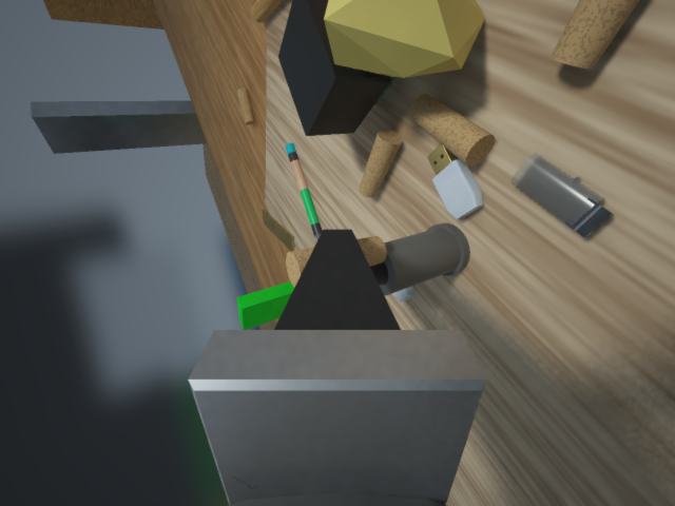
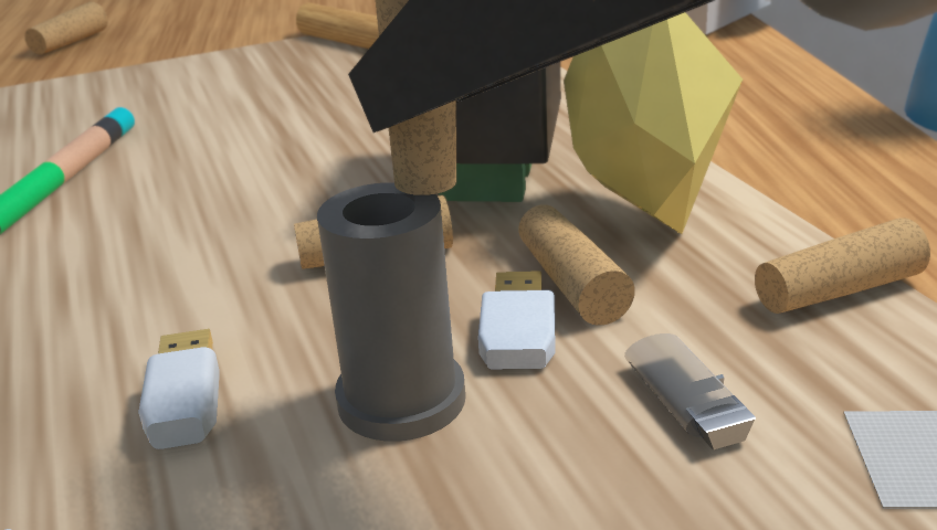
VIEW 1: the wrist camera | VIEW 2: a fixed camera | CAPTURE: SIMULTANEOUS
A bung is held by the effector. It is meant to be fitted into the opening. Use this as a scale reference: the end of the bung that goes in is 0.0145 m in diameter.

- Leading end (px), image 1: [377, 249]
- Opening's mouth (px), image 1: [378, 270]
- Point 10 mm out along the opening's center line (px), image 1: [362, 276]
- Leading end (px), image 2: [425, 182]
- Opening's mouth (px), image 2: [378, 208]
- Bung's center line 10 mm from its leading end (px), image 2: [422, 137]
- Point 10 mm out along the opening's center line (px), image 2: [373, 164]
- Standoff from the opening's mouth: 1.7 mm
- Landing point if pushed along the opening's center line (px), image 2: [426, 189]
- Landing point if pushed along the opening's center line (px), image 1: [380, 248]
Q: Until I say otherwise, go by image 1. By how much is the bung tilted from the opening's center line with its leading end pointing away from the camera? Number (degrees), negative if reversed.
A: 1
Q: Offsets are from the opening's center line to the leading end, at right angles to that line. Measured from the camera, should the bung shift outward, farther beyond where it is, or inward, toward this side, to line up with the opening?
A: Outward
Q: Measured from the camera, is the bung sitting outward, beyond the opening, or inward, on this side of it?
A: Inward
